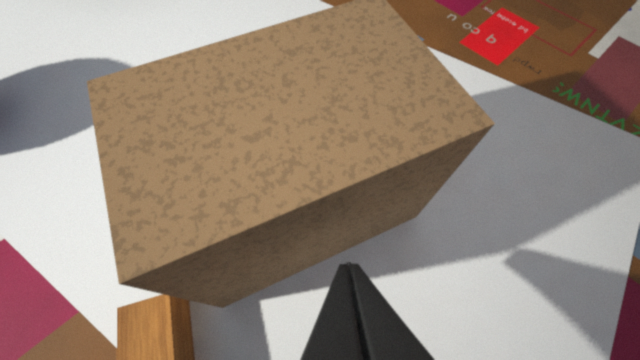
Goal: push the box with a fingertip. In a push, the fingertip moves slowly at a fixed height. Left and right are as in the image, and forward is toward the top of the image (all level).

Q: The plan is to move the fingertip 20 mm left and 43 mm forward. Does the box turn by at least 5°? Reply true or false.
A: false

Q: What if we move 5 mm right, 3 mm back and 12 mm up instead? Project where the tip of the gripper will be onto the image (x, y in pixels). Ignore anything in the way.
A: [368, 273]

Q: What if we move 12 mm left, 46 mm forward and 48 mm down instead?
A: [316, 200]

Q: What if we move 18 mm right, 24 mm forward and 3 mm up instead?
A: [394, 202]

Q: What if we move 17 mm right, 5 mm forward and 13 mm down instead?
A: [389, 264]
